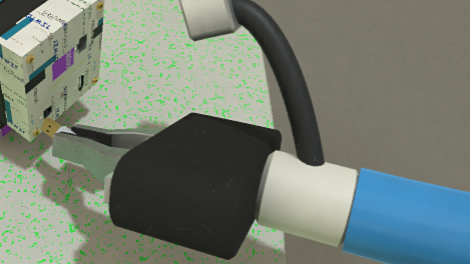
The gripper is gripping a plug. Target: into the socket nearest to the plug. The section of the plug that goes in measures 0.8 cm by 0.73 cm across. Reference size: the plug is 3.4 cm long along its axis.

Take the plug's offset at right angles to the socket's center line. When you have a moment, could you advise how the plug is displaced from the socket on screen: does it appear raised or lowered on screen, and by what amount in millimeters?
Lowered, 6.3 mm
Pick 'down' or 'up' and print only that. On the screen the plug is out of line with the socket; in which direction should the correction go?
up
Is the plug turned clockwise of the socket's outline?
Yes.
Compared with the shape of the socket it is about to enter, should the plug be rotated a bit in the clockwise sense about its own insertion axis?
No
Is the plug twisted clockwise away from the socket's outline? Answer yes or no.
Yes
